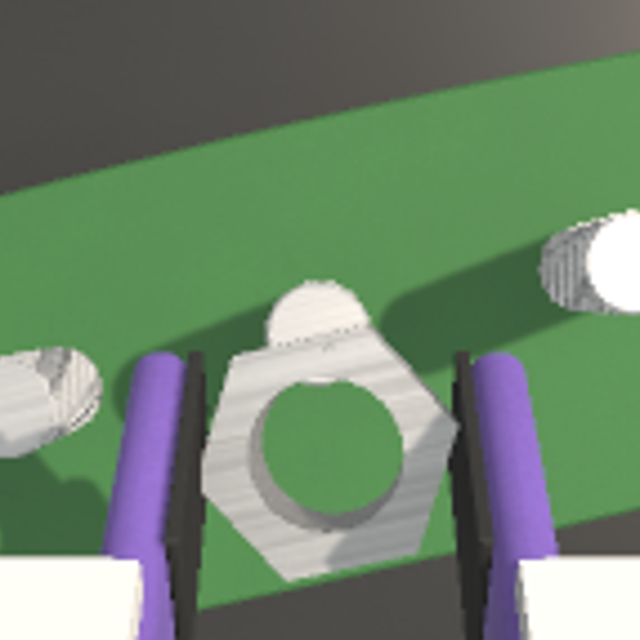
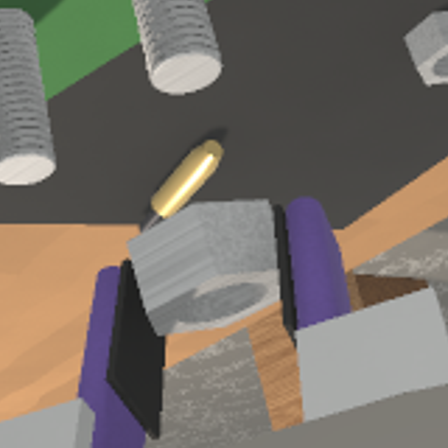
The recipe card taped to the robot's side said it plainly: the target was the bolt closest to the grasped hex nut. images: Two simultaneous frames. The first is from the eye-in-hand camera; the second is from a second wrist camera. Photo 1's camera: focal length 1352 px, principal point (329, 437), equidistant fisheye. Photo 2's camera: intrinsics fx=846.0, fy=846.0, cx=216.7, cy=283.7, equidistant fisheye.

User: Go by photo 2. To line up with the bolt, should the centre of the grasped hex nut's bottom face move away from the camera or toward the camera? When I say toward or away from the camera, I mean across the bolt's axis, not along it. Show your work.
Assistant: Leading end at (200, 235), bolt at (187, 74)
Gap along the axis ≈ 30.5 mm
Pushed straight on, it lands at (155, 53)
Its miss has a component of 28.7 px toward the camera
Scale that way ≈ 3.48 px/mm
Offset = 28.7 / 3.48 = 8.2 mm
Final answer: away
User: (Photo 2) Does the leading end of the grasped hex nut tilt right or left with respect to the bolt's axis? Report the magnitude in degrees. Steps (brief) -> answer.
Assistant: Leading end at (200, 235)
10 mm back along its center line: (221, 302)
If it were straight, that would be at (216, 304)
The difference has a component of 4.9 px right
At about 7.58 px/mm, that's 4.9 / 7.58 = 0.6 mm
Its rear end leans asin(0.6 / 10) = 3° that way, so its leading end points left
Final answer: left, 3 deg
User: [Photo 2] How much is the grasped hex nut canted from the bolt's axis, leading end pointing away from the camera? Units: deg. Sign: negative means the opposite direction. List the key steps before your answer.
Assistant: Leading end at (200, 235)
10 mm back along its center line: (221, 302)
If it were straight, that would be at (216, 304)
The difference has a component of 0.4 px toward the camera
At about 2.17 px/mm, that's 0.4 / 2.17 = 0.2 mm
Its rear end leans asin(0.2 / 10) = 1° that way, so its leading end points away from the camera
Final answer: +1
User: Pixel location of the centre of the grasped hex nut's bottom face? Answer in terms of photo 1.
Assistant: (333, 442)
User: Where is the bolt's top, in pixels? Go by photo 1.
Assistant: (318, 334)
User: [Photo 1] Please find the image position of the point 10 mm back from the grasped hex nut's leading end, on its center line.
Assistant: (325, 455)
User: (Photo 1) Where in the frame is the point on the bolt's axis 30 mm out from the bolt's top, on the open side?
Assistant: (315, 342)
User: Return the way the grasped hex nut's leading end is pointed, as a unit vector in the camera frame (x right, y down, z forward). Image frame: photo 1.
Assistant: [0.07, -0.10, 0.99]
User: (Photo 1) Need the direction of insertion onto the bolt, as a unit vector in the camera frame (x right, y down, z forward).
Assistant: [0.00, -0.10, 0.99]
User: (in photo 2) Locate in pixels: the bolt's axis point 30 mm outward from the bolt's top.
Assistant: (231, 245)
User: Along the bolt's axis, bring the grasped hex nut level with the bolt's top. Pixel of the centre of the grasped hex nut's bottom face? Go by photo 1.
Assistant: (332, 413)
